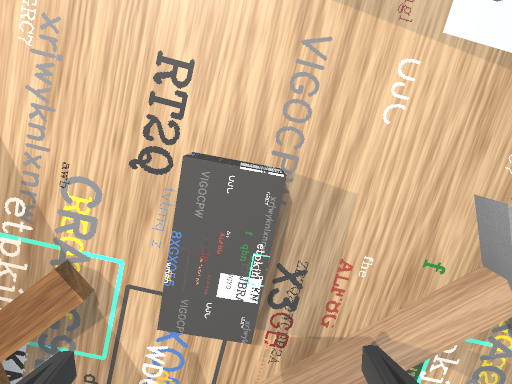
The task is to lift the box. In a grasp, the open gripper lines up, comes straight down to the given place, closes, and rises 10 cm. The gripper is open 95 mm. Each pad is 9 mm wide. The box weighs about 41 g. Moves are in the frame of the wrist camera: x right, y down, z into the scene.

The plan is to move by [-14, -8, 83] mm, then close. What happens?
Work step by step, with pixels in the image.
Open fingertips: [129, 275] and [291, 273]
Their height above the table: 19 mm
Way in: clear.
The fingers overlap it by 12 mm from their tips.
Width at the pads: 57 mm
Once gripped, the pads press on it about 10° from head-on.
Weight: about 41 g
Center of mass: [221, 245], 17 mm horizontally from the middle of where it's gripped
The pads can hold that.
Answer: It's held firmly, and lifts cleanly.

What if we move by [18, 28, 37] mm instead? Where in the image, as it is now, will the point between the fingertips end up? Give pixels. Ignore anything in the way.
[268, 379]

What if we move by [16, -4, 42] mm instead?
[265, 305]

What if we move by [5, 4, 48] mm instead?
[241, 317]

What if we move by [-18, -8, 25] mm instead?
[181, 309]

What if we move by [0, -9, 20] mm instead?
[225, 310]

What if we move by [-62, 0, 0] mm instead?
[33, 360]

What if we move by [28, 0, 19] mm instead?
[296, 335]

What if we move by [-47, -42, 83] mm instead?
[154, 216]
